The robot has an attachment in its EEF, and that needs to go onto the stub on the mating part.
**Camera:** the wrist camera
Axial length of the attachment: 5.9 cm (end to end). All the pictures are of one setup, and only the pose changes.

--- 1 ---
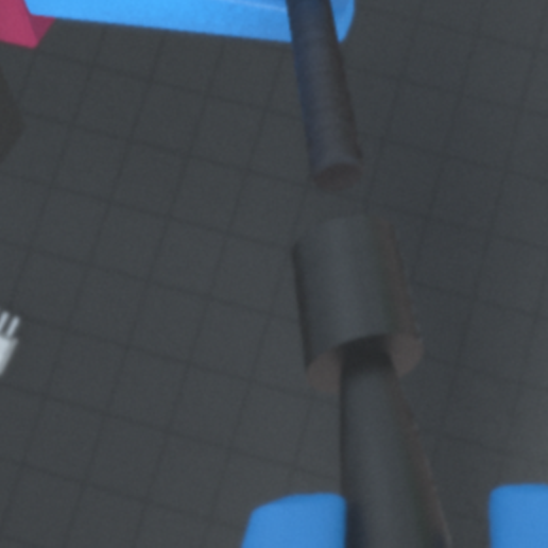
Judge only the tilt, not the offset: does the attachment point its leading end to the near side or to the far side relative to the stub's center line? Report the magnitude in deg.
near side, 2°

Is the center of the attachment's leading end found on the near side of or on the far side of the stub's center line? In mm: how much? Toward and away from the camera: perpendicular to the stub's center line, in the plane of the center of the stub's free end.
far side, 1.5 mm

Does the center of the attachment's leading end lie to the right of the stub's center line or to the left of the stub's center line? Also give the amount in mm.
left, 0.5 mm
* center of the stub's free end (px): [338, 177]
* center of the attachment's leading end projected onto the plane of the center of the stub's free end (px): [335, 186]

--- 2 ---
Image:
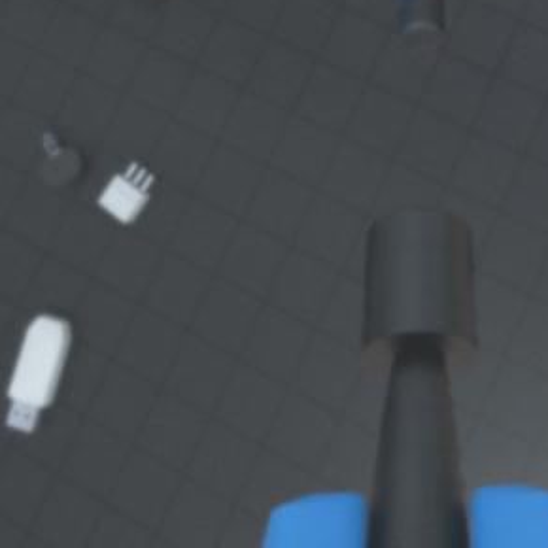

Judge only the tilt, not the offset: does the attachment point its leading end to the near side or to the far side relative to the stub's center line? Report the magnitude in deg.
0°

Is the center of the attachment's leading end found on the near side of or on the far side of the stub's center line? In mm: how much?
near side, 0.1 mm

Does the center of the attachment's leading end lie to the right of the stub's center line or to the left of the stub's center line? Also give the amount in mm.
right, 0.1 mm
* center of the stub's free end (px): [421, 41]
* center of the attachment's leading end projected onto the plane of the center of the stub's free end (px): [422, 40]

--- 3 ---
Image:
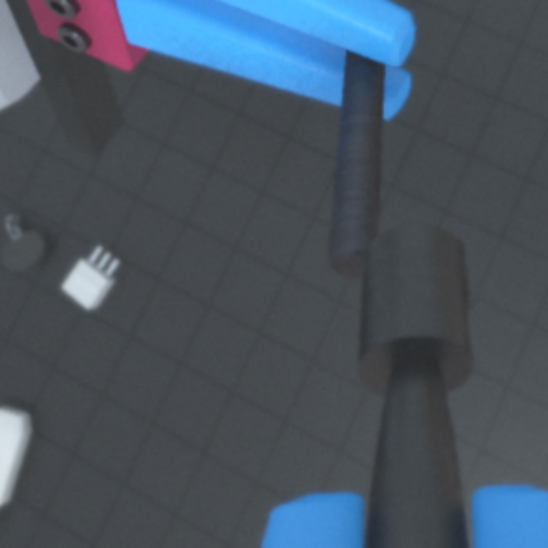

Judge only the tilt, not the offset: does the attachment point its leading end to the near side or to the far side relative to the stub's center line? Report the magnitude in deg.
far side, 5°

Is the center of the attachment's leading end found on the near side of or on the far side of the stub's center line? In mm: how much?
near side, 8.8 mm

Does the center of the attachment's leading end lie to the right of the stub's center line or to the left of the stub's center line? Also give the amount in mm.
right, 6.5 mm
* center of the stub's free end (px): [352, 266]
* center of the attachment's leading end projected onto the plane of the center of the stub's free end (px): [415, 220]

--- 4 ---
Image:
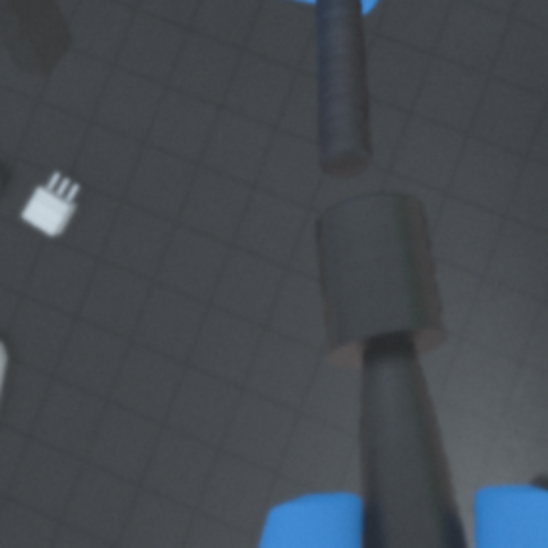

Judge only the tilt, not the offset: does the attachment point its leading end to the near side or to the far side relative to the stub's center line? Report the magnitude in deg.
near side, 7°

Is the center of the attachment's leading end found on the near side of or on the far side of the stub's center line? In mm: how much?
near side, 3.9 mm

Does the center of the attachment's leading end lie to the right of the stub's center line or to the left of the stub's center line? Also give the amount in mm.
right, 2.1 mm
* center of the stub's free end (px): [346, 167]
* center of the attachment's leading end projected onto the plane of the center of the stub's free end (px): [366, 144]

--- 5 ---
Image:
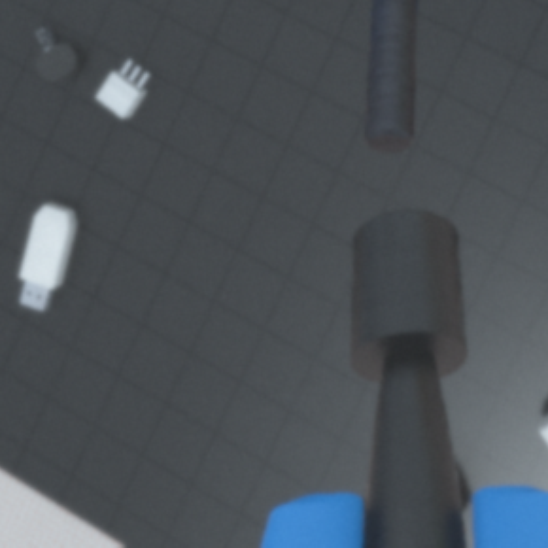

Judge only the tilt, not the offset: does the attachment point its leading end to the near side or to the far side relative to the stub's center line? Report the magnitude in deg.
far side, 11°

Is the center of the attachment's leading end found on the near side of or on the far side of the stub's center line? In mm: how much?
near side, 3.6 mm

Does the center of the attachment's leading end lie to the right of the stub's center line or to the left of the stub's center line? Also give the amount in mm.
right, 2.1 mm
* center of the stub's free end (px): [389, 144]
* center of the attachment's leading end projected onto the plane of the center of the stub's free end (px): [409, 129]

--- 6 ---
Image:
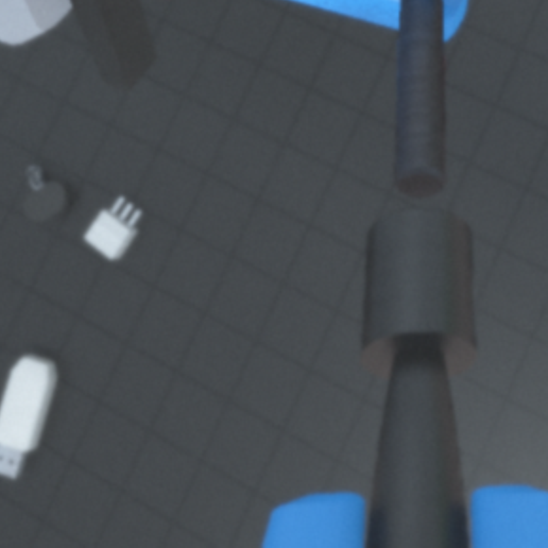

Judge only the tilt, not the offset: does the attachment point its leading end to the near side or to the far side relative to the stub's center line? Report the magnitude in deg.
0°

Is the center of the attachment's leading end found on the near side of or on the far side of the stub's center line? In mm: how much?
0.0 mm

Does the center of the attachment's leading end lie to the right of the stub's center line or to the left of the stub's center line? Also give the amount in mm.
0.0 mm
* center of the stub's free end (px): [420, 185]
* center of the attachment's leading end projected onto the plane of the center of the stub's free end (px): [420, 185]

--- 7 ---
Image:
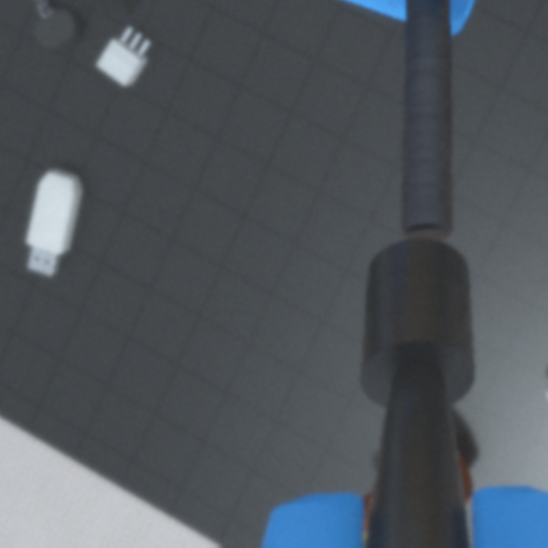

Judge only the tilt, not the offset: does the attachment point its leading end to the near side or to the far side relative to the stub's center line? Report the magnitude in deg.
far side, 27°

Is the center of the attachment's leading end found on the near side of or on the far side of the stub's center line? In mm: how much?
far side, 0.7 mm

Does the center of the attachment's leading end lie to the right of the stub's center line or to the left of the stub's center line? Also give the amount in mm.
left, 0.9 mm
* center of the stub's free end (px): [427, 236]
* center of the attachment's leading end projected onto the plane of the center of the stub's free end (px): [418, 238]

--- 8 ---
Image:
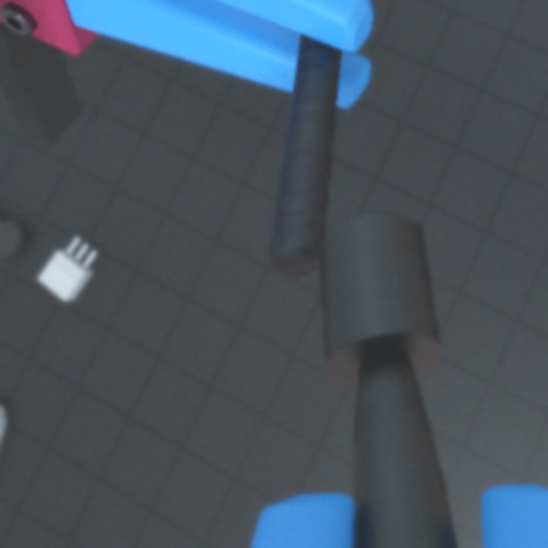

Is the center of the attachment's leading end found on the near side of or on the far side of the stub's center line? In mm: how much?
near side, 6.2 mm

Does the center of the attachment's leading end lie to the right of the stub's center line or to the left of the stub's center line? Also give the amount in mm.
right, 7.3 mm
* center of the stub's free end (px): [295, 265]
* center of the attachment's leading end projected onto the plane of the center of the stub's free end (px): [372, 234]
